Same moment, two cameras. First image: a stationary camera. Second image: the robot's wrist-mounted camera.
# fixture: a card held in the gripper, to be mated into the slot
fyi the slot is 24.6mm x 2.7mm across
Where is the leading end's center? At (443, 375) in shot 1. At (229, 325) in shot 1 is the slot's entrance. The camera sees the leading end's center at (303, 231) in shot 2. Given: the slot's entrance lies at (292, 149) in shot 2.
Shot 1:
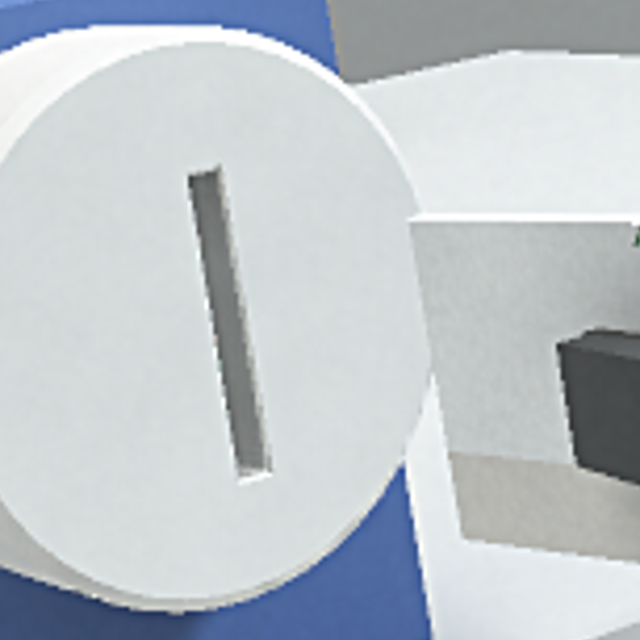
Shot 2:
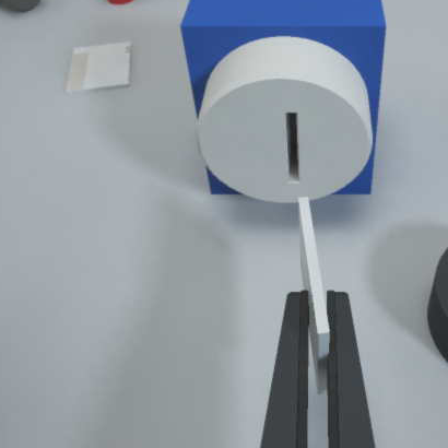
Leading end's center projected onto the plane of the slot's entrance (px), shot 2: (305, 157)
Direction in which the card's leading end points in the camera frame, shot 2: [-0.13, -0.64, 0.76]
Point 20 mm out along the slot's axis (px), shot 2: (289, 208)
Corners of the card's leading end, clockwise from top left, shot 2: (298, 197), (307, 196), (309, 262), (300, 263)
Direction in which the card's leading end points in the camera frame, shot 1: [-0.63, 0.06, 0.77]
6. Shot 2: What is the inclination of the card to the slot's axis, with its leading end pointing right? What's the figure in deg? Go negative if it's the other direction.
-8
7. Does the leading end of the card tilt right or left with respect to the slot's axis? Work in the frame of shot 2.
Left
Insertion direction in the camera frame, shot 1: [-0.53, 0.03, 0.85]
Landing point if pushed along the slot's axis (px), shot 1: (272, 348)
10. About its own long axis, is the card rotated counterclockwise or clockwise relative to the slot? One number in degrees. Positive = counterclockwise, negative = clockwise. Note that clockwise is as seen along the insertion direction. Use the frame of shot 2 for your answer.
0
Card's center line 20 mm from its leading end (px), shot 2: (315, 308)
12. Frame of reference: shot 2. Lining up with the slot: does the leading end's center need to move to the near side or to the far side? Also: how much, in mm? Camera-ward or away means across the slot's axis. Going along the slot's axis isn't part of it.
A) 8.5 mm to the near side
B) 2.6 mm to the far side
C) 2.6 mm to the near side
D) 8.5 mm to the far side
C
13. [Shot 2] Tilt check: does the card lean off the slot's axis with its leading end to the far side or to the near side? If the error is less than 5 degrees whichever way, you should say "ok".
ok
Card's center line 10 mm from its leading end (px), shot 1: (536, 382)
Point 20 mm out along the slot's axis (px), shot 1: (364, 345)
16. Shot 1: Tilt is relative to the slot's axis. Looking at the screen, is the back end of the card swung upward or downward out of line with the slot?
upward
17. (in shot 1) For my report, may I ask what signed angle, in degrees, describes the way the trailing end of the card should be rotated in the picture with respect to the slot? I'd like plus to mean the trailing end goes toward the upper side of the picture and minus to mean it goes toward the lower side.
-3°
